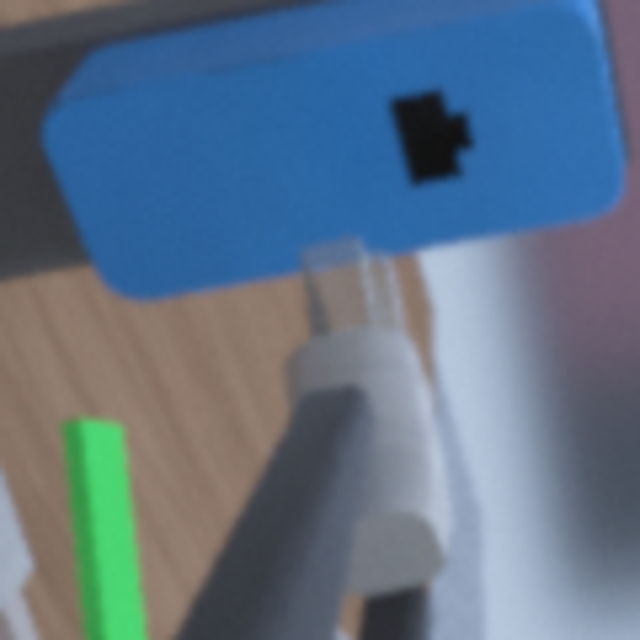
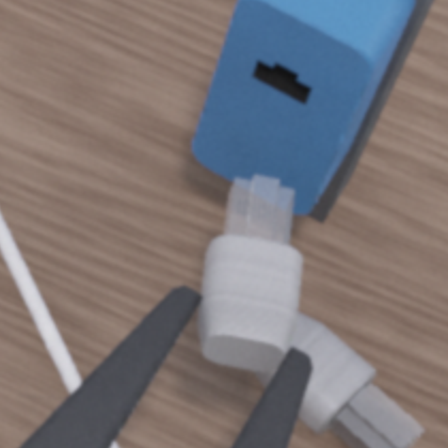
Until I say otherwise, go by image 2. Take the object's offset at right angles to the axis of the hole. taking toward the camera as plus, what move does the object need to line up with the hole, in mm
+10 mm
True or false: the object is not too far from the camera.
False
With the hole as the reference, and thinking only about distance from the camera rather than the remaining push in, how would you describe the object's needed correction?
Closer to the camera
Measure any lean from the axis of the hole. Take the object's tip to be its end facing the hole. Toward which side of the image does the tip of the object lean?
Left
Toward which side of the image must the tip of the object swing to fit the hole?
Right
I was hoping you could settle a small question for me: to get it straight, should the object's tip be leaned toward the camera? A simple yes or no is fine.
Yes
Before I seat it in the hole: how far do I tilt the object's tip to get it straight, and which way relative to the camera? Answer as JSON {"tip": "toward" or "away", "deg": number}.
{"tip": "toward", "deg": 8}
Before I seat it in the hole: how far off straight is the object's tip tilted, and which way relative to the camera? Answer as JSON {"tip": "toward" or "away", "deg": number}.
{"tip": "away", "deg": 8}
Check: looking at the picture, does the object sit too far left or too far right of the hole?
Too far right
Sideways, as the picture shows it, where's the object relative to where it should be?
Too far right
